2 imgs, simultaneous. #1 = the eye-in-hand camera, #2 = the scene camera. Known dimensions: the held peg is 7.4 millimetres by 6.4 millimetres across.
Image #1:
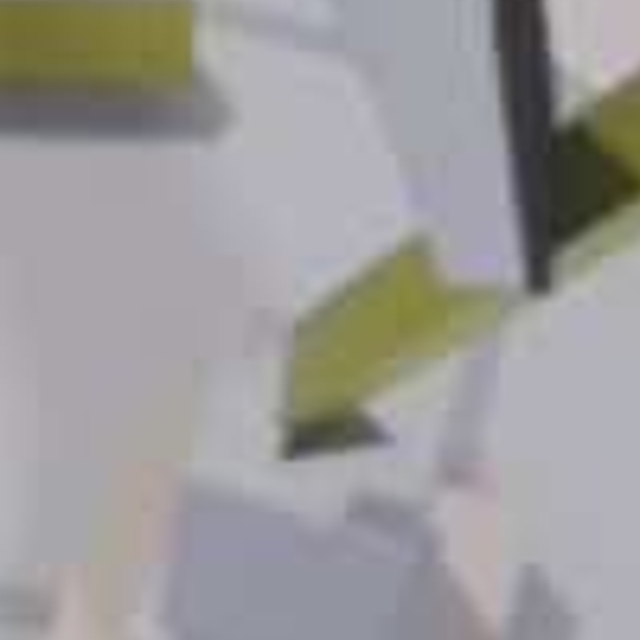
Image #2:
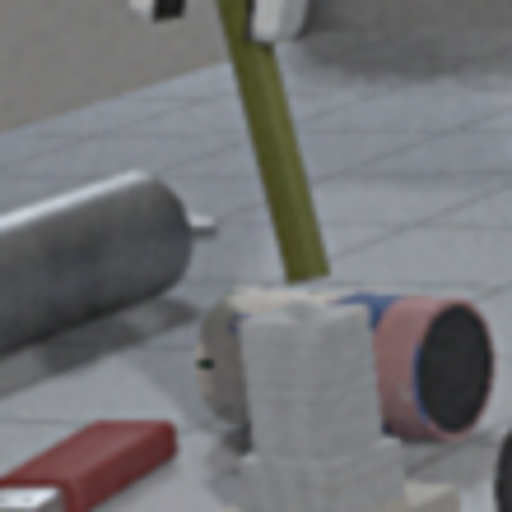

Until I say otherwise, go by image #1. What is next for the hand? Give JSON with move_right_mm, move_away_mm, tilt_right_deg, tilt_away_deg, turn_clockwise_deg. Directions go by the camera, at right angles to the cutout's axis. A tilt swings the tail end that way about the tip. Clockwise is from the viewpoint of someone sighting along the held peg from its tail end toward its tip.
{"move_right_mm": 1.5, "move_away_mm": 0.7, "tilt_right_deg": -16, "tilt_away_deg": 13, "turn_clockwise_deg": 12}
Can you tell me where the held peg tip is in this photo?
(312, 384)
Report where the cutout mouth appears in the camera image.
(329, 420)
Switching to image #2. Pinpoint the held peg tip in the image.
(310, 279)
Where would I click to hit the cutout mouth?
(303, 313)
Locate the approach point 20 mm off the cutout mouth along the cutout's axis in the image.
(289, 193)
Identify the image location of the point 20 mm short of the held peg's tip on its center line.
(280, 162)
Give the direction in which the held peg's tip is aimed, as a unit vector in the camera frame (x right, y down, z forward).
[0.23, 0.97, -0.10]
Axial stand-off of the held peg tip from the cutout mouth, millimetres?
6 mm
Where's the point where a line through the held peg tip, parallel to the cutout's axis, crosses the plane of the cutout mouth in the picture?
(313, 312)
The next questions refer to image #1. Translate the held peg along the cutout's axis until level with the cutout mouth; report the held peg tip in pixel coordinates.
(304, 425)
